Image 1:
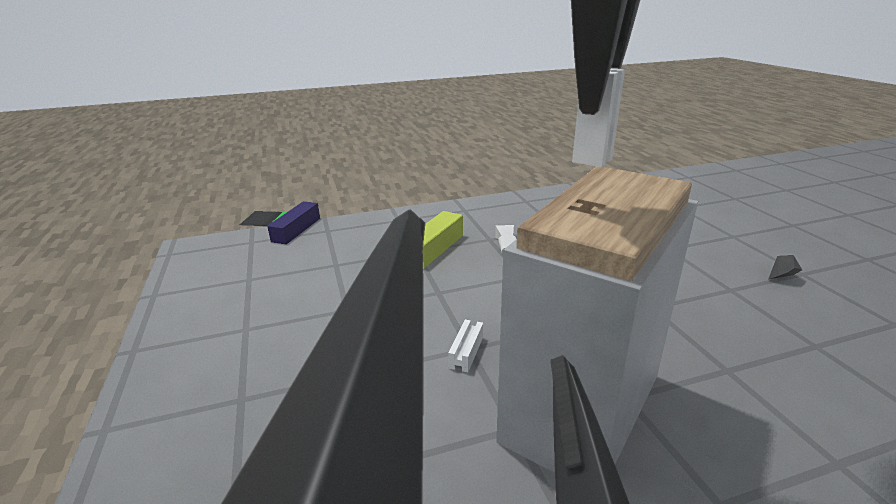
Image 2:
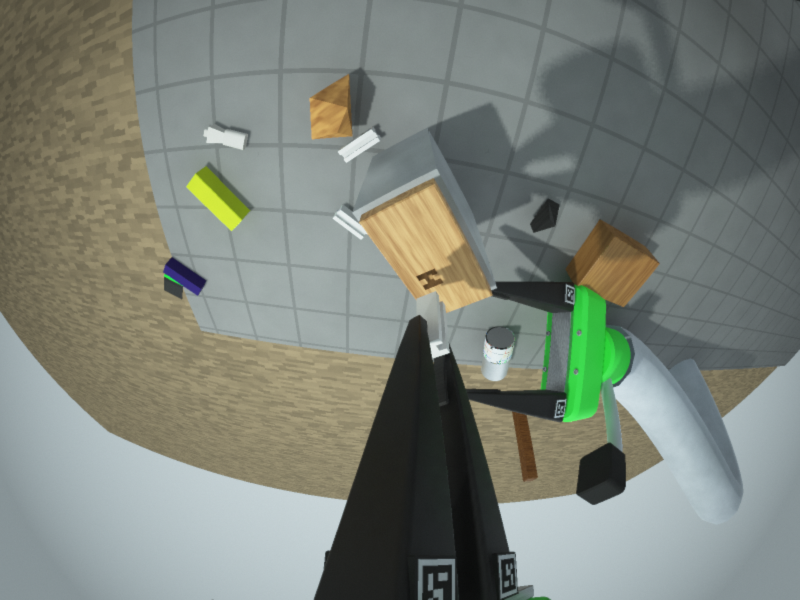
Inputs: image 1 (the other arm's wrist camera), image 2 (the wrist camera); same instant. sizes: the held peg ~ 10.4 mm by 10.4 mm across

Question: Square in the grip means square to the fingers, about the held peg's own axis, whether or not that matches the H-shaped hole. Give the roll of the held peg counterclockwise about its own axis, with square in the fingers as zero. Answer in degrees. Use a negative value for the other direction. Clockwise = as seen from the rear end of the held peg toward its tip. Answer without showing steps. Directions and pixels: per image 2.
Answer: -8

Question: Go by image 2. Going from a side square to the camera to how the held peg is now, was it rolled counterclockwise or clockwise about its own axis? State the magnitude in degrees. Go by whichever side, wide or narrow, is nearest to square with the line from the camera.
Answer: 24° counterclockwise

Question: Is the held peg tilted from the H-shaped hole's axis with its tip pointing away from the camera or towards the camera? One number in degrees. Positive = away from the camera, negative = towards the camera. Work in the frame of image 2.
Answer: 1

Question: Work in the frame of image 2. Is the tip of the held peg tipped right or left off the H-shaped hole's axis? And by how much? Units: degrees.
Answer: 0°

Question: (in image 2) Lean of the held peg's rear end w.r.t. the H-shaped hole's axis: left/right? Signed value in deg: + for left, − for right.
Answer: 0
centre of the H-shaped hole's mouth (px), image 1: (586, 206)
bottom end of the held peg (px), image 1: (592, 160)
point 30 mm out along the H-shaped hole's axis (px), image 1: (596, 123)
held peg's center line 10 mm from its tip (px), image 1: (595, 131)
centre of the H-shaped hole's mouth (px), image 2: (429, 279)
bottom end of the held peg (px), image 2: (431, 302)
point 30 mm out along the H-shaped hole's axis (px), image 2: (432, 320)
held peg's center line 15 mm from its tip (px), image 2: (432, 324)
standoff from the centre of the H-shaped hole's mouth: 17.3 mm
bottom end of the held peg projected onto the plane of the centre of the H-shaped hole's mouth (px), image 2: (429, 279)
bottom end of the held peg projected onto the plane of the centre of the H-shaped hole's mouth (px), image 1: (586, 206)
